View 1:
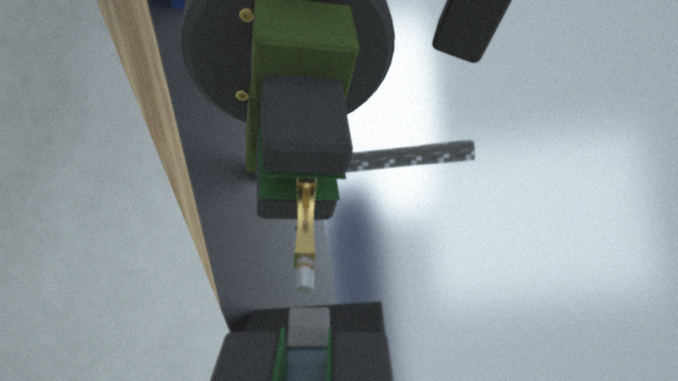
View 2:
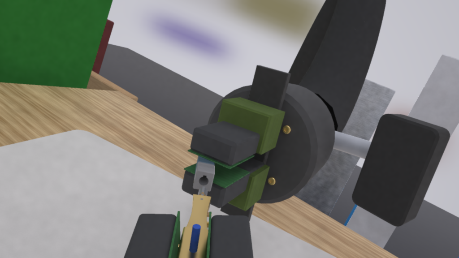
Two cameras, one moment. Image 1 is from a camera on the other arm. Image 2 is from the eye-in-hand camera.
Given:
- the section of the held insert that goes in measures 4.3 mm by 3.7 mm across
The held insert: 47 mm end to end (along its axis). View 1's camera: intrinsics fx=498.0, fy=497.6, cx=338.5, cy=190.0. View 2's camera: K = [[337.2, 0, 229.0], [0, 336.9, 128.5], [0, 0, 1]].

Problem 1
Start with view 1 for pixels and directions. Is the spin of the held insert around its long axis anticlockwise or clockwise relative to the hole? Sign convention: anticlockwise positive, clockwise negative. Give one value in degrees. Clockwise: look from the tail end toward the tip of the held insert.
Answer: 4.2
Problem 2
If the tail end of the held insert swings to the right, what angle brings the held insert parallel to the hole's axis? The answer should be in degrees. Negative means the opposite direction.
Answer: 1.1
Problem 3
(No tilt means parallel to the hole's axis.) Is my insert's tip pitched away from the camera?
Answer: No.
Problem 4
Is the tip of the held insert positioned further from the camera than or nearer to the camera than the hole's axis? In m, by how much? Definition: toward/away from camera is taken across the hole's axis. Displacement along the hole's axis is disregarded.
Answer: 0.0002 m nearer
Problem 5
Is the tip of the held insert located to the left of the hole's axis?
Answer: yes
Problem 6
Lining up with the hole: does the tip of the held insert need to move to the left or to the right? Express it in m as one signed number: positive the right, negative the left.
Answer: 0.0018
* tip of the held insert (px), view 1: (303, 289)
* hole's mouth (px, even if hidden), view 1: (310, 313)
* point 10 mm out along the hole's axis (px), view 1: (311, 276)
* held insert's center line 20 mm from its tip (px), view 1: (305, 224)
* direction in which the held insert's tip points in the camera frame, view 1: [0.02, 0.76, -0.65]
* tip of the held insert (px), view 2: (203, 191)
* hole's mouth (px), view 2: (203, 181)
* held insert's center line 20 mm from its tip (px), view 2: (198, 217)
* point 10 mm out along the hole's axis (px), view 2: (202, 191)
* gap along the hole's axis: 0.0062 m
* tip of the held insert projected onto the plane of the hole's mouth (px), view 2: (203, 184)
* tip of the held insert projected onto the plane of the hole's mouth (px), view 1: (302, 313)
